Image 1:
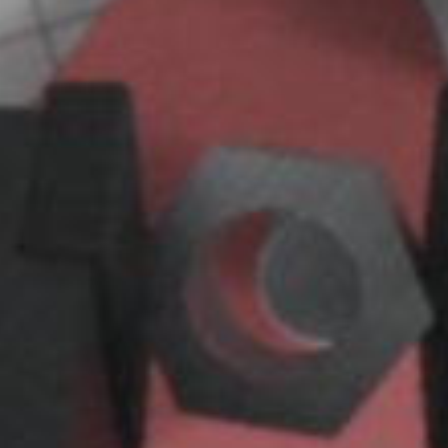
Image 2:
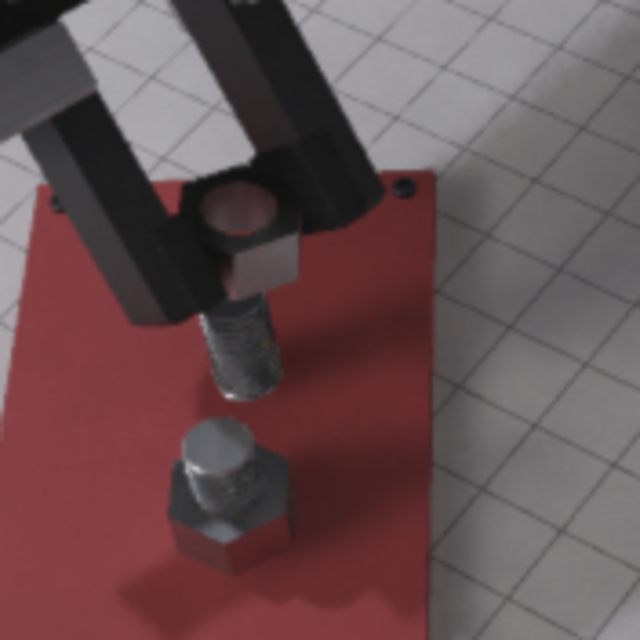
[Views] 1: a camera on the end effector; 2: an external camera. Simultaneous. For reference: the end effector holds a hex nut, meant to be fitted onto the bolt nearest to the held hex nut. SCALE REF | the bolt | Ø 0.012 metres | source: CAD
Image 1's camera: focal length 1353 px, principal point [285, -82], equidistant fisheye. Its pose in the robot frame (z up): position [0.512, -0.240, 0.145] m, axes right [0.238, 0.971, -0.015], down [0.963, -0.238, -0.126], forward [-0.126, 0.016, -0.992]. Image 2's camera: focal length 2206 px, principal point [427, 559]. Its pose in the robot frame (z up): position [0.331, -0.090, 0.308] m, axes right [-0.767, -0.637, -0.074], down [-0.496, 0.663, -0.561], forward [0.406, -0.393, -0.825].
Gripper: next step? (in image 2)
Tilt the hex nut's rear end 7 deg left and 4 deg to the near side, pivoting on its leading end. Shift the hex nut 3 mm left. Then slide it straight on.
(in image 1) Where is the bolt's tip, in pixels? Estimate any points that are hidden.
[327, 278]
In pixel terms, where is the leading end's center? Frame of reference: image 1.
[294, 273]
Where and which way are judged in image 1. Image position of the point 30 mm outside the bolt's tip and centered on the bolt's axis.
[335, 347]
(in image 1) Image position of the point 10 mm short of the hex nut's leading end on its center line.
[273, 294]
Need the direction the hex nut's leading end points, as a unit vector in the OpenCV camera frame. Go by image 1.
[0.16, 0.11, 0.98]
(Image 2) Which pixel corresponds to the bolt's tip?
[230, 293]
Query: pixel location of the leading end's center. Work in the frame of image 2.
[241, 255]
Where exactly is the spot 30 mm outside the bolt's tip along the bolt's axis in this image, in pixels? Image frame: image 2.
[201, 166]
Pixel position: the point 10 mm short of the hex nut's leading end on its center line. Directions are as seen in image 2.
[238, 208]
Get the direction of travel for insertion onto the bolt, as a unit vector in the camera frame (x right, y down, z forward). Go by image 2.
[0.07, 0.56, 0.82]
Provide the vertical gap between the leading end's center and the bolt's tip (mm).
9 mm
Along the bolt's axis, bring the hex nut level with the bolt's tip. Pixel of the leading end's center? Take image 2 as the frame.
[248, 292]
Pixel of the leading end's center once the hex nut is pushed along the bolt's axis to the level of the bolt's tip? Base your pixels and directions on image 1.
[295, 258]
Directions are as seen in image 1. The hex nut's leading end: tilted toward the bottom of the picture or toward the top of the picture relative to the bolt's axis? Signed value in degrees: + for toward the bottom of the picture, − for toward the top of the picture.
-1
